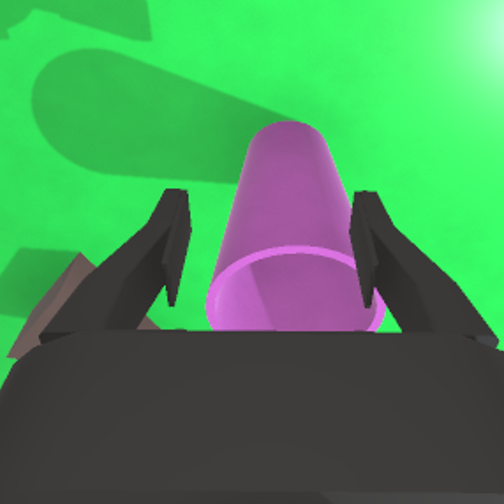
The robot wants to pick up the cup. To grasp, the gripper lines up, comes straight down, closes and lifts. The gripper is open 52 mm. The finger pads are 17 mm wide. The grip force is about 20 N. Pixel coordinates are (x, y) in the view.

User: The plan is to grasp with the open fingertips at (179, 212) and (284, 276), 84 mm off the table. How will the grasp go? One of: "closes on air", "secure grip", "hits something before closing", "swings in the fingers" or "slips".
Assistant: secure grip
